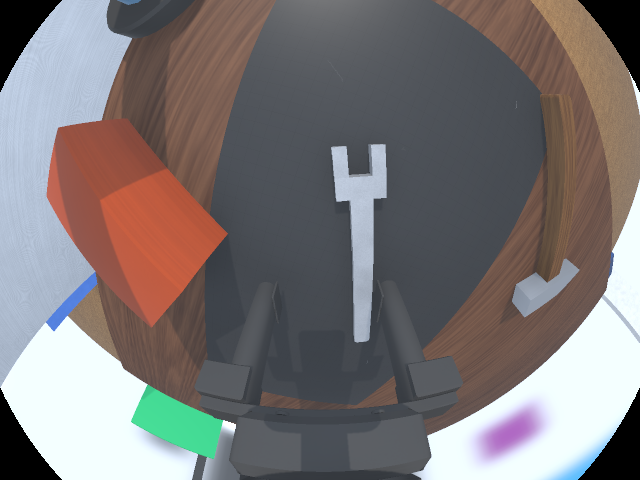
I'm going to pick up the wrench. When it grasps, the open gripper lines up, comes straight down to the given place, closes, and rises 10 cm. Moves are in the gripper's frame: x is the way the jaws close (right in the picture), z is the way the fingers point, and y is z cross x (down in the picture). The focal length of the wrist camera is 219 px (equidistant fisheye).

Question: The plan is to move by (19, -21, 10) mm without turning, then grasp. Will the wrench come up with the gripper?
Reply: Yes.
